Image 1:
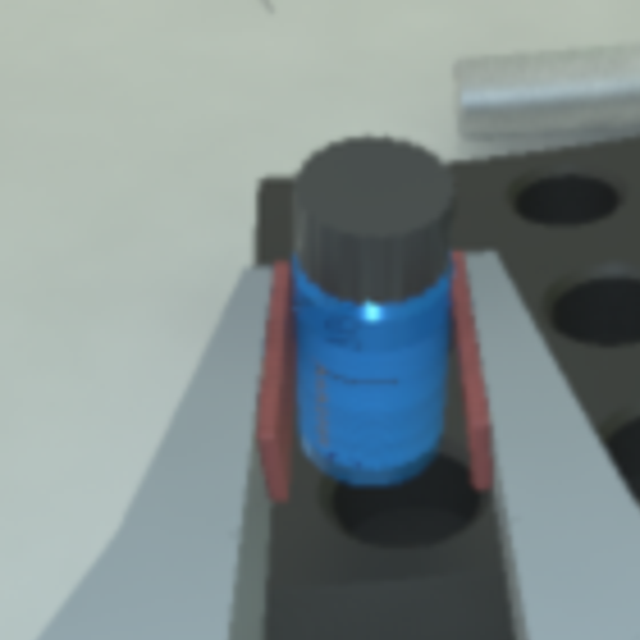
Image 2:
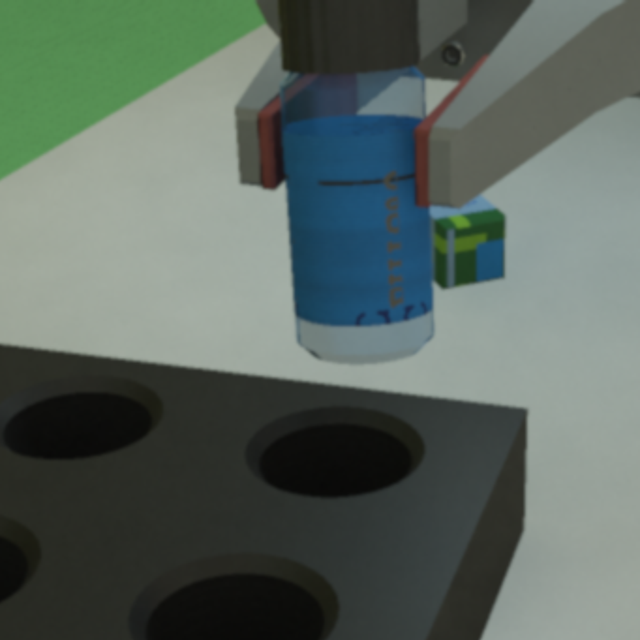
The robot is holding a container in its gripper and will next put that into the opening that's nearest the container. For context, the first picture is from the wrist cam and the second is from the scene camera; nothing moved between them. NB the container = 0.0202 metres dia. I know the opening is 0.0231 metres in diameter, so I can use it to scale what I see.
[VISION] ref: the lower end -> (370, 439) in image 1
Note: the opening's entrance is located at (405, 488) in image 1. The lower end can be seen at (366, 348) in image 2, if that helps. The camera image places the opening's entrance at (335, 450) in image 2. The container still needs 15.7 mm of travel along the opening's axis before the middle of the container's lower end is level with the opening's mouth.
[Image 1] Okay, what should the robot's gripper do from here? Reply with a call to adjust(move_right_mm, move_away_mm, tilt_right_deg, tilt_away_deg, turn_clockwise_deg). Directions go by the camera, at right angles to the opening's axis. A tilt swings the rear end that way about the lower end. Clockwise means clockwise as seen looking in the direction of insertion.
adjust(4.2, 3.7, -5, 10, 0)
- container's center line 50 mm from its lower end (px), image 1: (374, 200)
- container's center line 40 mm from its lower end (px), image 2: (351, 71)
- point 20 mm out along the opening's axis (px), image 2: (330, 330)
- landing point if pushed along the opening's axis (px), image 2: (368, 441)
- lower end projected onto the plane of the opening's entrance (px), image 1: (379, 507)
